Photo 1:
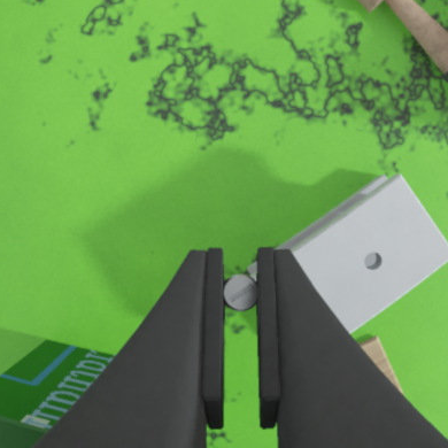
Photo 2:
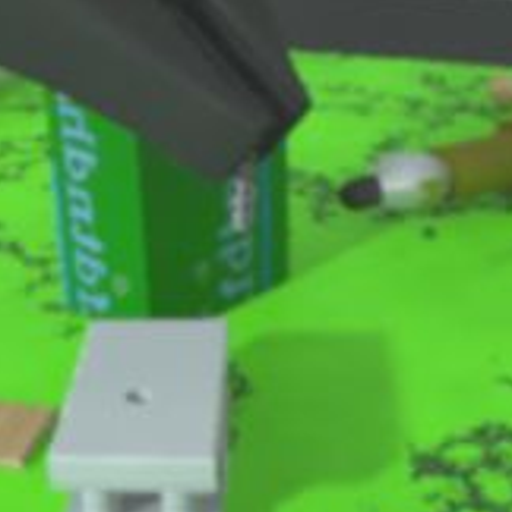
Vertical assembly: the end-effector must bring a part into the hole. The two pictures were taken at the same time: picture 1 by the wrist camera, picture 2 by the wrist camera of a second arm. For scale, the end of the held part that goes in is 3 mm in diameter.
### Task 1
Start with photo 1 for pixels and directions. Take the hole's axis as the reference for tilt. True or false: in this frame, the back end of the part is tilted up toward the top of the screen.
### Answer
True
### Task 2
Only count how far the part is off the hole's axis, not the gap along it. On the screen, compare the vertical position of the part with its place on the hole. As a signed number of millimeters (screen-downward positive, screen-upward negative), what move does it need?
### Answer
-4 mm
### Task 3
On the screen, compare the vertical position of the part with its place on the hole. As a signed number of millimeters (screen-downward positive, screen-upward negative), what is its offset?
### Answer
+4 mm
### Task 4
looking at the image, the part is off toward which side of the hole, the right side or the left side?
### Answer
the left side
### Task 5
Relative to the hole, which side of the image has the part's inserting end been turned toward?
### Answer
Left
